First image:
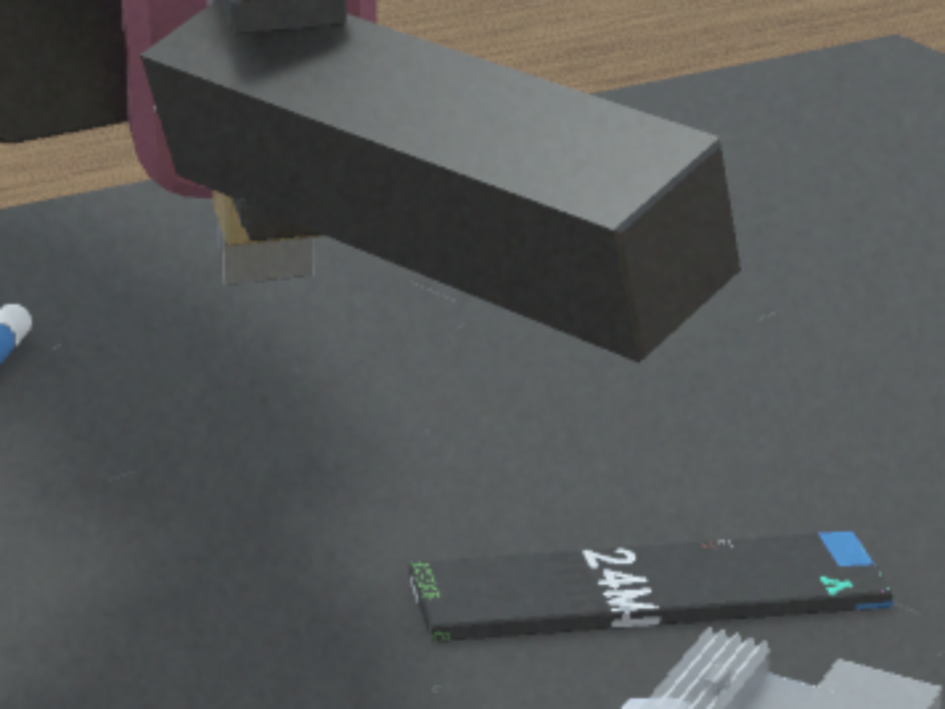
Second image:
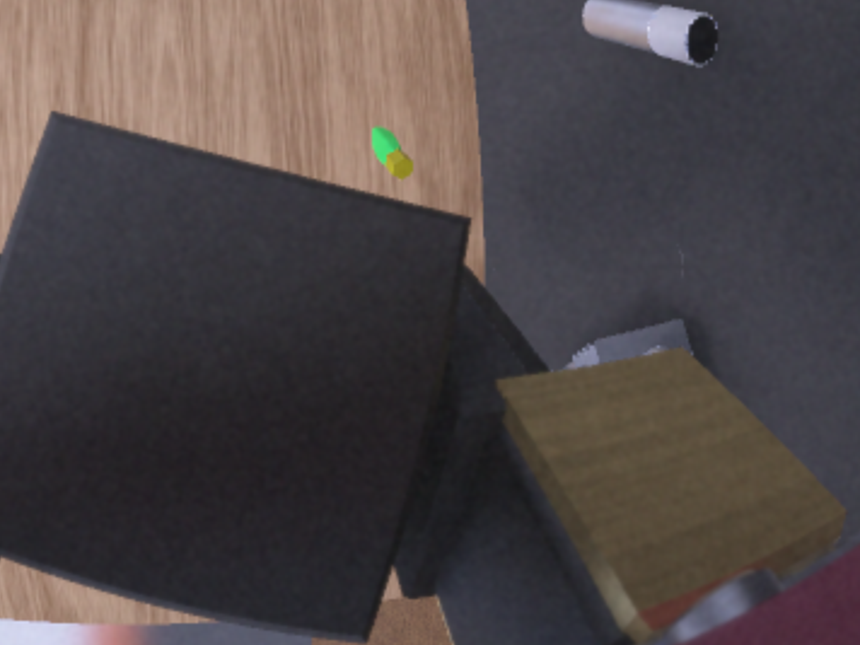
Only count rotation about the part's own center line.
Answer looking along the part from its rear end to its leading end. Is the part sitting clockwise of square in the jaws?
Yes
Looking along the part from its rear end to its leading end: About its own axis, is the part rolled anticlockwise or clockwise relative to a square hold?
Clockwise
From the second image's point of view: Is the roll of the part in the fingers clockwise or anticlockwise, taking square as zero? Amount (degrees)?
15° clockwise
